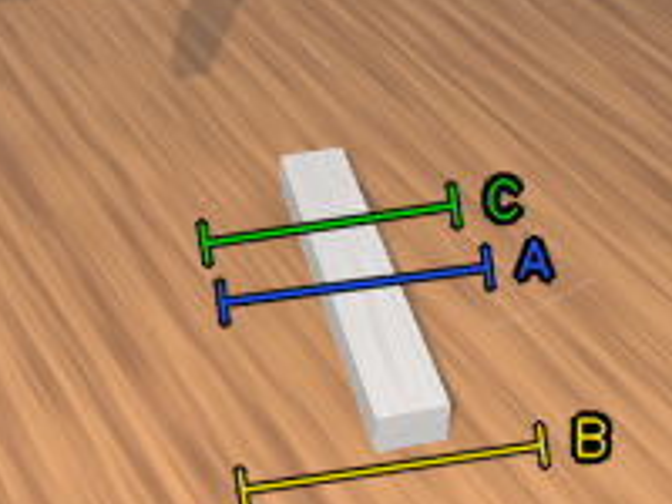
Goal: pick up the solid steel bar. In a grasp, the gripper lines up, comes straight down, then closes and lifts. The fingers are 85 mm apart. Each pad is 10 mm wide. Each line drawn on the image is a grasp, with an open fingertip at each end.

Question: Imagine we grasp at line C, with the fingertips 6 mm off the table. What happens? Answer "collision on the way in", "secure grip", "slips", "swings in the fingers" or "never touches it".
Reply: secure grip
